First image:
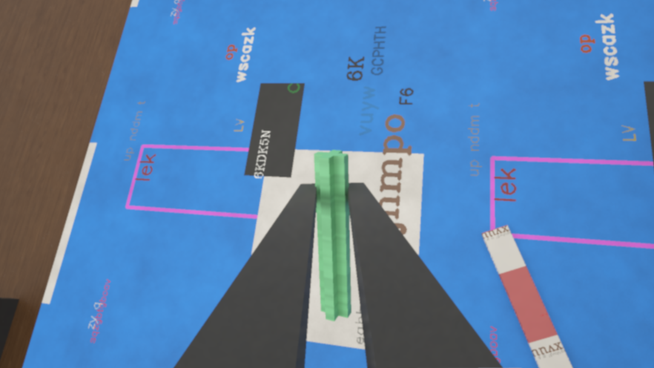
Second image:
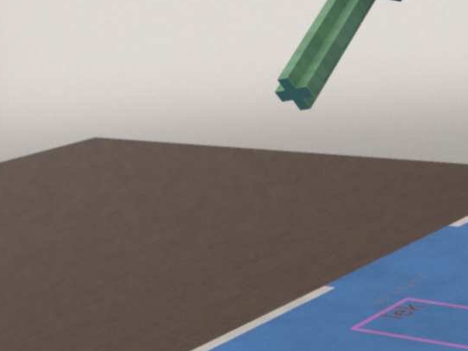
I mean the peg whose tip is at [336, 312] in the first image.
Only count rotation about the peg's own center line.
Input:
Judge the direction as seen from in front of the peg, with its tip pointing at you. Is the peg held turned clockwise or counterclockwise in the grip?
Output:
Counterclockwise

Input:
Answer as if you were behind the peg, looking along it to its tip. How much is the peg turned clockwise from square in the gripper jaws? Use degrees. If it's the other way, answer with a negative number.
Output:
25

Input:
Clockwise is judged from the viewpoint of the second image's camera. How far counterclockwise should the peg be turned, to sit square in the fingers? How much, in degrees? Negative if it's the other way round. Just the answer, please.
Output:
-25

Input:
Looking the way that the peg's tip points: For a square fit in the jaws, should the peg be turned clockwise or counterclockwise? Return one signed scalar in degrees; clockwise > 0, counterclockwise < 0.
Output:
-25
